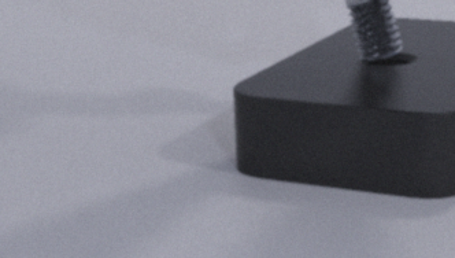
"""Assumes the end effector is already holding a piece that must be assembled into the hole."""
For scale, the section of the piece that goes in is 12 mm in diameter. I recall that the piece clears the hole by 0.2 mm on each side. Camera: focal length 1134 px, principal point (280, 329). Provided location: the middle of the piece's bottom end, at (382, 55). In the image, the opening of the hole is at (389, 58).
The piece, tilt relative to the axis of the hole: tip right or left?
Right
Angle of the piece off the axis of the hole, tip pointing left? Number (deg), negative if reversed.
-15.4
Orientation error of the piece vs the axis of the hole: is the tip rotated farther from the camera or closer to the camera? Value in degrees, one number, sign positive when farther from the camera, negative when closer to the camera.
-1.6
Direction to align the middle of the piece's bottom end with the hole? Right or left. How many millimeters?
1.9 mm right
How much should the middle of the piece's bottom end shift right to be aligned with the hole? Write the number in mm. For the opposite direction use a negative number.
1.9
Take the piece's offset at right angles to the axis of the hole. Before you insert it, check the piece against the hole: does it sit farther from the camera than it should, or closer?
Closer
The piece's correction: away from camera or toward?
Away from the camera.
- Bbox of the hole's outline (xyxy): [365, 53, 412, 64]
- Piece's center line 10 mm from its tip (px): (372, 18)
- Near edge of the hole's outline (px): (389, 64)
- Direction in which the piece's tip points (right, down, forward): [0.29, 0.88, 0.38]
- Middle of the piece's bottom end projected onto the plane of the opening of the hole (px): (382, 61)
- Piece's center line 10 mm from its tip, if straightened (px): (382, 17)
